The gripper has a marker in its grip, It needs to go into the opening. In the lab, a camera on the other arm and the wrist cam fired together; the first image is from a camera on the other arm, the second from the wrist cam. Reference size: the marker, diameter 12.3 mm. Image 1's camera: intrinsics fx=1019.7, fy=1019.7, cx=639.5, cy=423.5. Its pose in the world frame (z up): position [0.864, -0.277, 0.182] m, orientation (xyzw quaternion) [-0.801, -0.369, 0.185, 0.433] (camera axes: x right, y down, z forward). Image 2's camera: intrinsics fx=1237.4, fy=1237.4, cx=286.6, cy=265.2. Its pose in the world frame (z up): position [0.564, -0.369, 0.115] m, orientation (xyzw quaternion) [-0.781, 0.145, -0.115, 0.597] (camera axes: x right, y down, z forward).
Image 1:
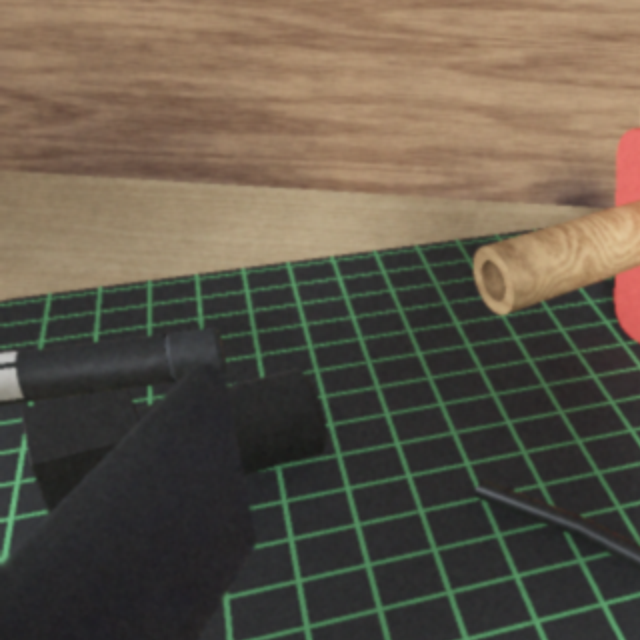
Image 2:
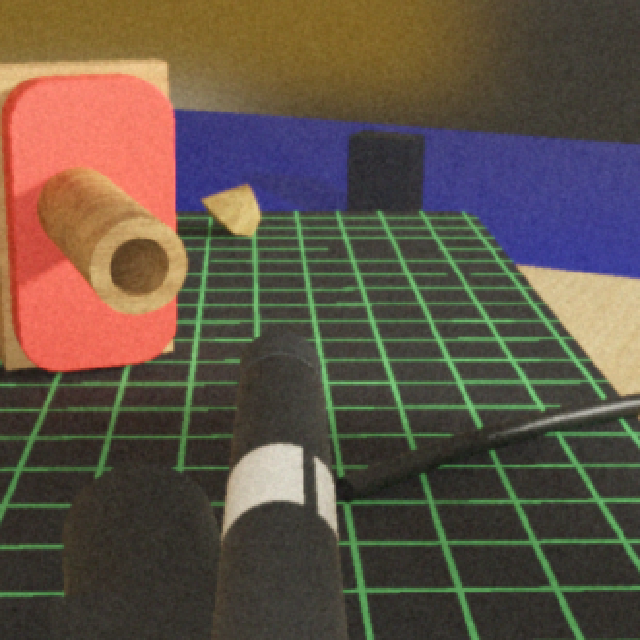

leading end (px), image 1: [222, 351]
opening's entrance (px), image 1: [493, 281]
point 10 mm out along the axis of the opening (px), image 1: [465, 290]
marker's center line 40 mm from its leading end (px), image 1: [45, 374]
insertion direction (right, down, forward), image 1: [0.75, -0.35, 0.56]
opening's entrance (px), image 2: [139, 267]
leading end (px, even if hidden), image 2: [280, 367]
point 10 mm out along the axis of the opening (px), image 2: [152, 279]
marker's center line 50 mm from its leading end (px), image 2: [280, 514]
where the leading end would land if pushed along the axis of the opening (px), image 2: [140, 242]
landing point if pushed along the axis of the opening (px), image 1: [492, 265]
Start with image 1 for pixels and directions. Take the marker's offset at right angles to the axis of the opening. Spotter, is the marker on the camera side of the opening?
Yes
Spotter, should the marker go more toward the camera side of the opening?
No
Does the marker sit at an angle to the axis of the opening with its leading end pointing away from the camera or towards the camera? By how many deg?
towards, 18.1°
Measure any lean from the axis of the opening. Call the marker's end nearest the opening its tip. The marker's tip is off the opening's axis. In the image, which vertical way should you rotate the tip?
Up
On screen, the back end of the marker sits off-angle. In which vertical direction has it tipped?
Up
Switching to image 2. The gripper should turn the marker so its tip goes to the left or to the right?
So the tip goes to the left.
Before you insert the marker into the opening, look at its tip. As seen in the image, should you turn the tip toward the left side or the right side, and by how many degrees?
The left side, 21.0 degrees
